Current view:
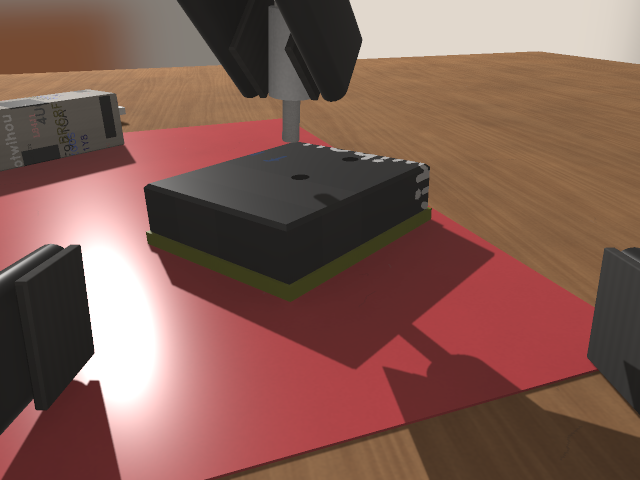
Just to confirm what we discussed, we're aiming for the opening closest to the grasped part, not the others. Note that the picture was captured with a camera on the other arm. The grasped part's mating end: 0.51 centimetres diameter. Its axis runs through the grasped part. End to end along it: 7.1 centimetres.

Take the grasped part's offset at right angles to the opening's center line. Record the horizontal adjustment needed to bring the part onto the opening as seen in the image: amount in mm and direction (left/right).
2.4 mm right
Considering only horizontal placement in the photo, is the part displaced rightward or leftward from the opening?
It's displaced leftward.
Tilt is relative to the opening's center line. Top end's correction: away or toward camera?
away
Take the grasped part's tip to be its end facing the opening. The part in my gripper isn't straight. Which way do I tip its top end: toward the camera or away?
Away from the camera.
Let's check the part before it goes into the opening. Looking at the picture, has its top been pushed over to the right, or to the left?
Right
